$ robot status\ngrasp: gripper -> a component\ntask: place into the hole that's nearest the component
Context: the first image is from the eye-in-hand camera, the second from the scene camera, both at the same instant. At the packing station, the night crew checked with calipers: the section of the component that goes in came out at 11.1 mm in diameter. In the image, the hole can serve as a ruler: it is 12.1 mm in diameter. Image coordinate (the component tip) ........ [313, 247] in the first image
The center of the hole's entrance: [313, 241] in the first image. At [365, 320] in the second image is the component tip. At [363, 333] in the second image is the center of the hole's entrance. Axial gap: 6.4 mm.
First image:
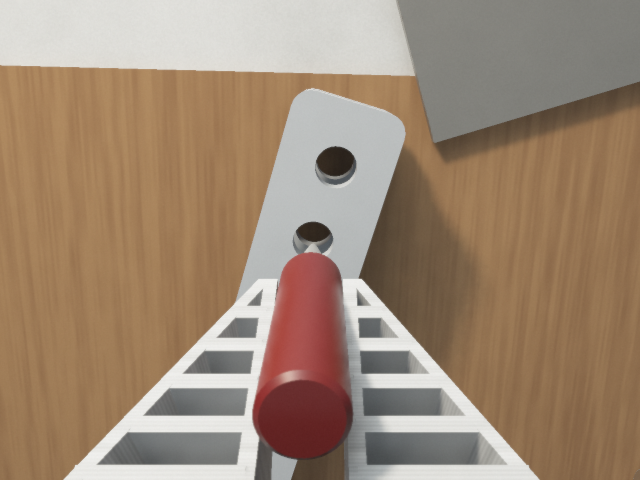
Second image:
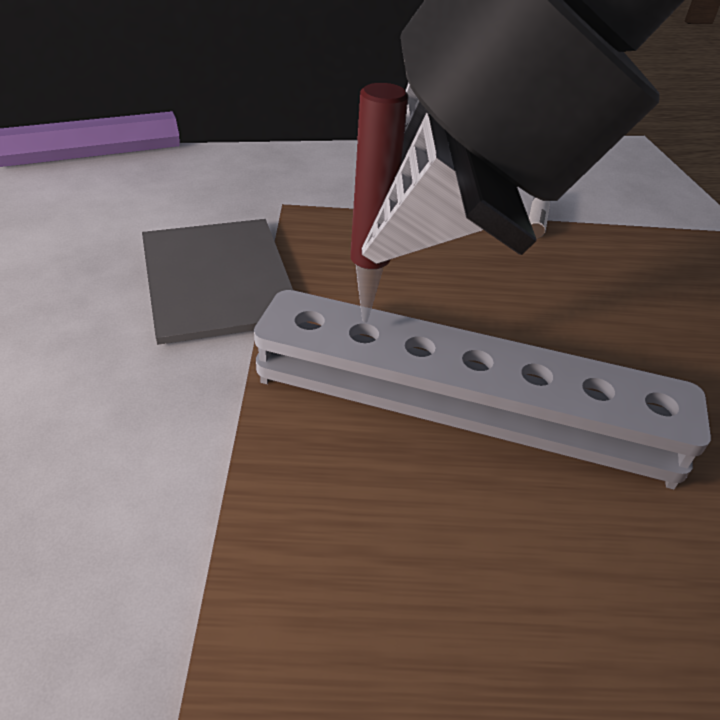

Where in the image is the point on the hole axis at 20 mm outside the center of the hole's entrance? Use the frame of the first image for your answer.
[311, 261]
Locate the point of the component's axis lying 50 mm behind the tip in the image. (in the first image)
[308, 314]
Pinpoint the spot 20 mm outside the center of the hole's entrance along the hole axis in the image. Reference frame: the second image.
[367, 293]
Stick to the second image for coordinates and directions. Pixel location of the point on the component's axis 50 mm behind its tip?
[374, 207]
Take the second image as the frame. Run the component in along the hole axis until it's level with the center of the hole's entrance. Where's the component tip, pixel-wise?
[364, 333]
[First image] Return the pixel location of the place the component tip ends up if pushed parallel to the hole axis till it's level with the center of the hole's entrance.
[313, 241]
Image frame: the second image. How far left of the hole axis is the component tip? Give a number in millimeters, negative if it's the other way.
0.0
